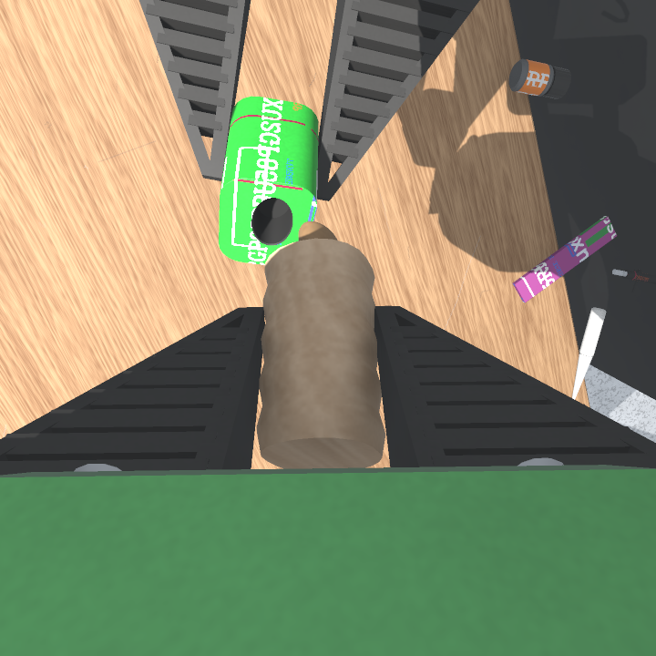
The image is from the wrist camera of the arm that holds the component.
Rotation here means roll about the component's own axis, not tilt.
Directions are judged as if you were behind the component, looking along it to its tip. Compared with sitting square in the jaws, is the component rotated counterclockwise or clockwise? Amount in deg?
counterclockwise, 22°
